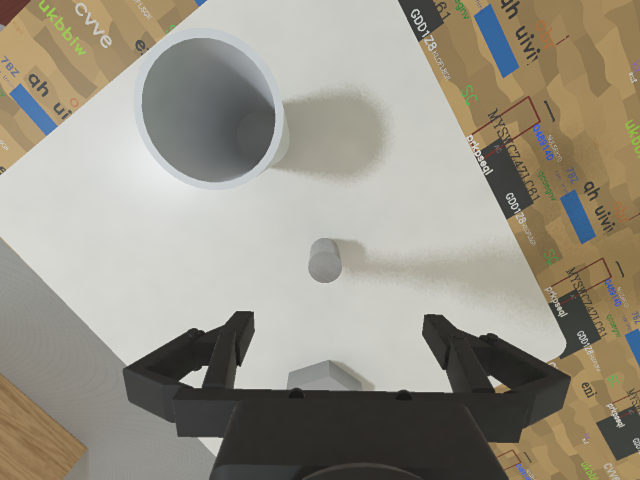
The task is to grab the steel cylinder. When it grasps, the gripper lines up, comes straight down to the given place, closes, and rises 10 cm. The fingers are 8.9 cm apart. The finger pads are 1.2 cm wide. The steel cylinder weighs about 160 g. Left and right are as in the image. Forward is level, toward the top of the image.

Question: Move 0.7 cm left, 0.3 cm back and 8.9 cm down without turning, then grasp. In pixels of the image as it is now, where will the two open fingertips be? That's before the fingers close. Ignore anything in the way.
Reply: (271, 266) and (377, 268)

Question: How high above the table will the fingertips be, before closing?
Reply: 1.9 cm

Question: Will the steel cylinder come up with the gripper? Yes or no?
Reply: Yes
